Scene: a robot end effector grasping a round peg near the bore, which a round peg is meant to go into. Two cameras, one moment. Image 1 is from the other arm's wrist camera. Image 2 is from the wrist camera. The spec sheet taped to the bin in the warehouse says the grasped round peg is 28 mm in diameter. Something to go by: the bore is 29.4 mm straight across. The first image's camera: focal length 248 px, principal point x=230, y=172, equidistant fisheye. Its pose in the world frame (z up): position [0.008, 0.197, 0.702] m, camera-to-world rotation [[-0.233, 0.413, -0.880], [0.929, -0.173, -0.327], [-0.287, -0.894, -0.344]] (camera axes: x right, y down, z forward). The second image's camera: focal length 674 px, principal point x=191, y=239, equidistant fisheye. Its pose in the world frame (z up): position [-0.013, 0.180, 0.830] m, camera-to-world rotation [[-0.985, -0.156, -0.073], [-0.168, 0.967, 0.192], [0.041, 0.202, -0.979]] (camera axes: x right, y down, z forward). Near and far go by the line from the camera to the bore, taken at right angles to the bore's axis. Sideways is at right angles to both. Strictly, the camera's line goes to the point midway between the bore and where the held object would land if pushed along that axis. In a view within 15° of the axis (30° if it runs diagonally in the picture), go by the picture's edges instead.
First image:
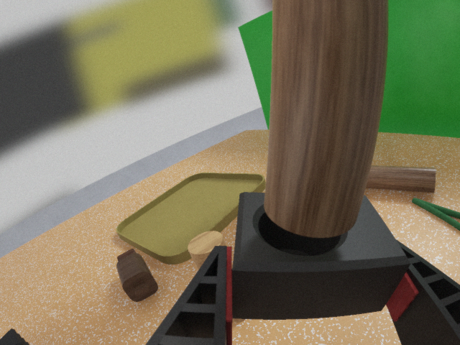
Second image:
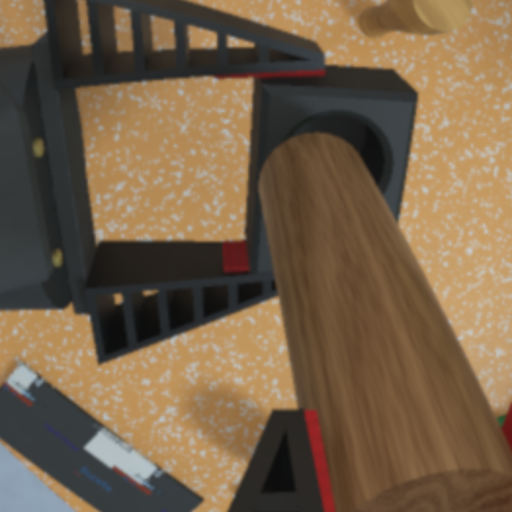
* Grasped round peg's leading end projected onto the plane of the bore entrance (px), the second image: x=307, y=167
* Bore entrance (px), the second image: x=334, y=168
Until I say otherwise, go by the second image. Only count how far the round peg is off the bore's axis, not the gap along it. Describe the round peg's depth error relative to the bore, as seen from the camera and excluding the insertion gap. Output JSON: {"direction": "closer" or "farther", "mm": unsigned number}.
{"direction": "closer", "mm": 3.3}
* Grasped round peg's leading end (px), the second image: x=313, y=184
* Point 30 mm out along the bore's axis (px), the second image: x=357, y=218
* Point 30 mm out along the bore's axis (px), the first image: x=314, y=136
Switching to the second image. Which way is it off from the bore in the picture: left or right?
Left
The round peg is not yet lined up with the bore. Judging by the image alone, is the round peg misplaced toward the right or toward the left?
Toward the left
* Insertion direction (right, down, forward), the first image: [0.00, 0.91, 0.43]
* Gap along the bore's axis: 11.0 mm
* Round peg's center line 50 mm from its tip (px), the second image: x=351, y=291
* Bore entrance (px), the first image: x=301, y=222
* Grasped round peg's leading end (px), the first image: x=311, y=207
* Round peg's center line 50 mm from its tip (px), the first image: x=330, y=24
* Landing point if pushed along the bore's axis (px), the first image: x=305, y=236
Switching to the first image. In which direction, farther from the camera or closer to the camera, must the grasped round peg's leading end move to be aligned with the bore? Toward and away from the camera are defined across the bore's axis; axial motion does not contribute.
Farther
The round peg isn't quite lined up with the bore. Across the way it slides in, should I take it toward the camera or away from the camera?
away
